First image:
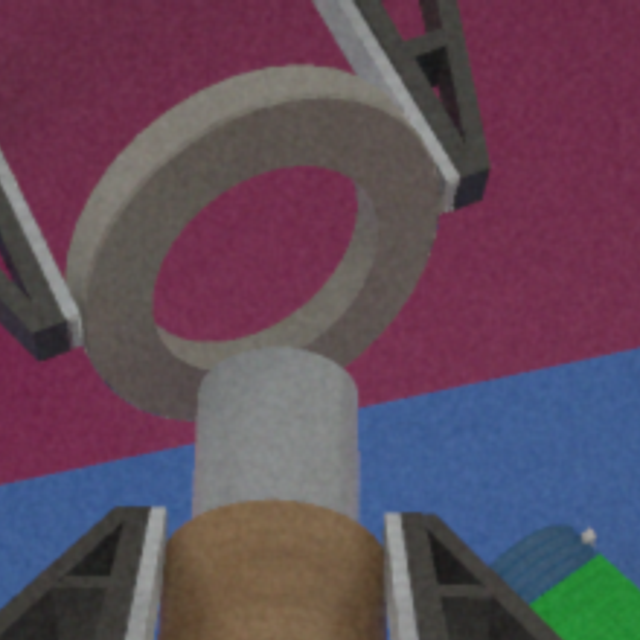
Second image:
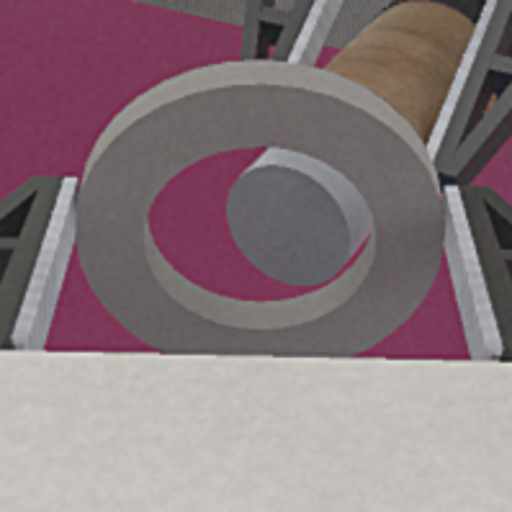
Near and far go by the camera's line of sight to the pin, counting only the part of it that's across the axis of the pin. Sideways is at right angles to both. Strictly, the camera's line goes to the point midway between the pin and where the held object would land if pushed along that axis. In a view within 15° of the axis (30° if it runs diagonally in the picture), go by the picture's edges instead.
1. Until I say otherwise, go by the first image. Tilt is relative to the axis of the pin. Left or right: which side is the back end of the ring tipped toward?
Left

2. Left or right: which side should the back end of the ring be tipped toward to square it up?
Right

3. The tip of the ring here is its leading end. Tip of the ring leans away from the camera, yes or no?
No

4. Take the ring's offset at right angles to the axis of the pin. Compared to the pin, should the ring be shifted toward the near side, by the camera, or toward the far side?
Toward the far side, 6.6 mm.

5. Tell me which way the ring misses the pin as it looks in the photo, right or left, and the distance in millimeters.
Left, 1.3 millimeters
